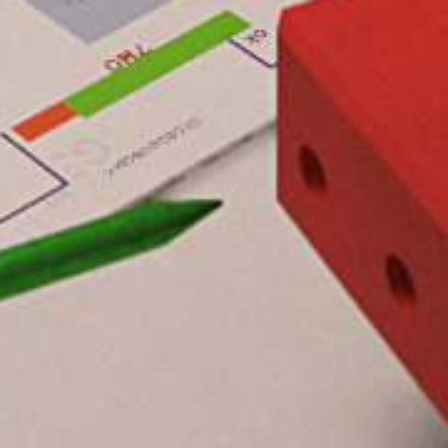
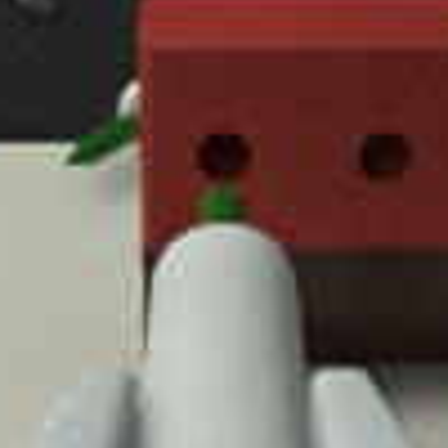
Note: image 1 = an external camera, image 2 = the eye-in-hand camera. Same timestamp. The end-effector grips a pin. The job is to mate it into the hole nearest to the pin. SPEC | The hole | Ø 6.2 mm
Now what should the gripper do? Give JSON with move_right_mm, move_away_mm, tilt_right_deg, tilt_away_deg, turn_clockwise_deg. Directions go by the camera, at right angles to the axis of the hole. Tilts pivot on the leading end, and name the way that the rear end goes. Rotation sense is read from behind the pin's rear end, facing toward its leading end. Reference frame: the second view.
{"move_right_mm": 0.0, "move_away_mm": 0.2, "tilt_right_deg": 0, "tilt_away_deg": 0, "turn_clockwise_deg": 0}
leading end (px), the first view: x=222, y=202
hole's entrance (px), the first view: x=312, y=173
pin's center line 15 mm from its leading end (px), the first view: x=82, y=248
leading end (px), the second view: x=224, y=185
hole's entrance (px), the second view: x=224, y=157
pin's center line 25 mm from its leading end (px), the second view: x=224, y=272
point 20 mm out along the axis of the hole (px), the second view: x=224, y=218
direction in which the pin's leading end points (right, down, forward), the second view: [0.00, -0.40, 0.92]
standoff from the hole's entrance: 10.1 mm
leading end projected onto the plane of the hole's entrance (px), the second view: x=223, y=155
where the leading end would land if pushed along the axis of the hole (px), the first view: x=312, y=172
